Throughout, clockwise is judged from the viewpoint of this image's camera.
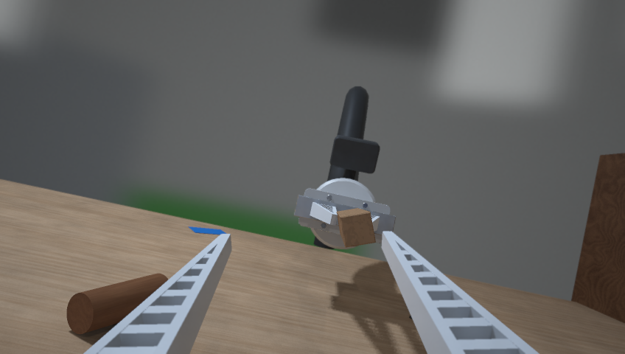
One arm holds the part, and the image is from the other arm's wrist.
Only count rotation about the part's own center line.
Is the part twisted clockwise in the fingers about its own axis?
no
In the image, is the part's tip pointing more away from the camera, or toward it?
toward
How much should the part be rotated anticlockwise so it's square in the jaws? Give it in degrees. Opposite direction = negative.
-22
